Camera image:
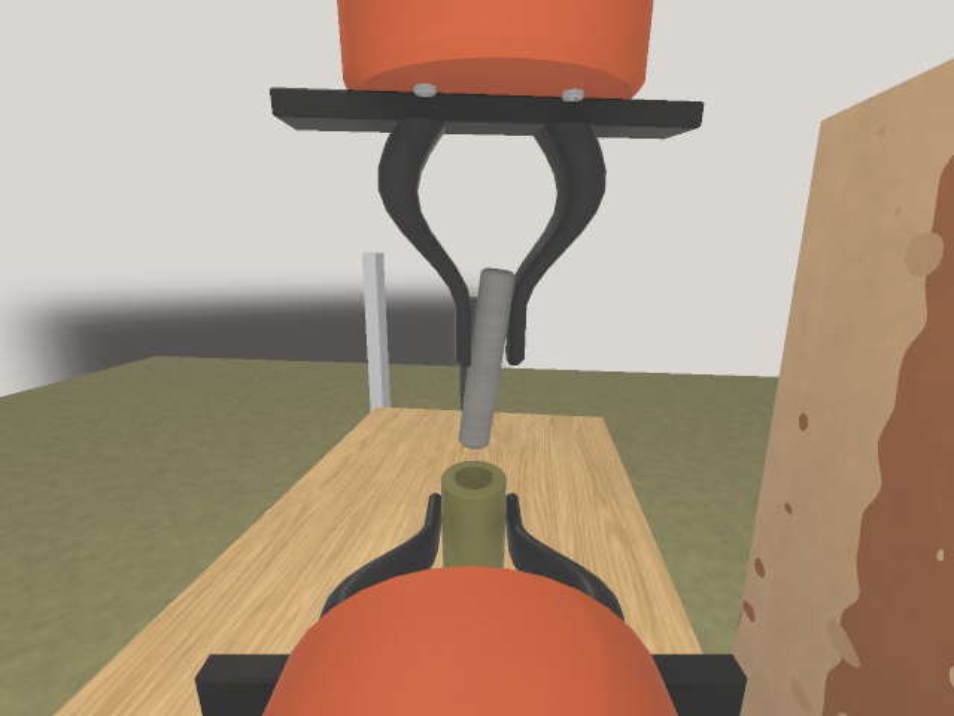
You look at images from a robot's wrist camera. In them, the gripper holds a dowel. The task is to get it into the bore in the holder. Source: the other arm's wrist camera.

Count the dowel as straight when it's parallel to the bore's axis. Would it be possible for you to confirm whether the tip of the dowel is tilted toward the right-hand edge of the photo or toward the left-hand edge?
It is tilted toward the left-hand edge.

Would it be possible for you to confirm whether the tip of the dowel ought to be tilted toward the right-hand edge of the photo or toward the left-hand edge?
It ought to be tilted toward the right-hand edge.

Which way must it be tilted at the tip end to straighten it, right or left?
right
